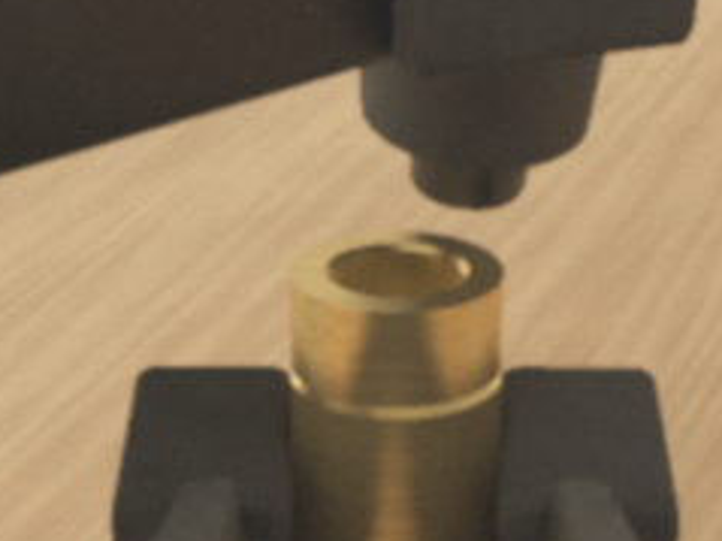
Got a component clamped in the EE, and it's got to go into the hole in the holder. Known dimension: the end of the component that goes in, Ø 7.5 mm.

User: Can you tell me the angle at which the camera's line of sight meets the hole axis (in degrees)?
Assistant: 68°

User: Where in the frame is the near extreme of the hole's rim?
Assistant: [395, 295]

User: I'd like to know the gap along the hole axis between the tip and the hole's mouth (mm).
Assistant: 1.5 mm

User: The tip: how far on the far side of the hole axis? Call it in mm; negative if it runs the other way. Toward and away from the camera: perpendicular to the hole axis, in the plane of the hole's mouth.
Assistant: 11.2

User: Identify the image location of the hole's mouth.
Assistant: [396, 269]

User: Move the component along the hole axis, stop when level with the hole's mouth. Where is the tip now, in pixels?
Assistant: [466, 203]

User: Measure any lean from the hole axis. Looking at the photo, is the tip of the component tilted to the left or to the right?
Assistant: To the left.

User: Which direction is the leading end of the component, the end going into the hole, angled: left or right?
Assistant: left

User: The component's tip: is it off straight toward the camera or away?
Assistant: Away, by 11°.

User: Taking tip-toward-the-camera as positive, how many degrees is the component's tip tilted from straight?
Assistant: -11 degrees

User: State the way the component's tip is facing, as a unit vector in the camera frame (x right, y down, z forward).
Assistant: [-0.07, 0.77, 0.63]

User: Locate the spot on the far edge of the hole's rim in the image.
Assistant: [398, 244]

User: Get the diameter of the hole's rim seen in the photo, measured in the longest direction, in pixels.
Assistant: 132 px

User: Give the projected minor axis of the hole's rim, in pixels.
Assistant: 51 px

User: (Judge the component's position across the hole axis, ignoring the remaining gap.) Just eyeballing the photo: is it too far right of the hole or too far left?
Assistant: It's too far right.

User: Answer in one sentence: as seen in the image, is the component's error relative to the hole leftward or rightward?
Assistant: Its error is rightward.

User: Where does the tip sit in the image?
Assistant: [467, 181]

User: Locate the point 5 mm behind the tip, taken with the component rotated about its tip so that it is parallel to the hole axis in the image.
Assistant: [468, 104]

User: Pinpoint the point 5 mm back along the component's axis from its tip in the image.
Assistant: [474, 111]
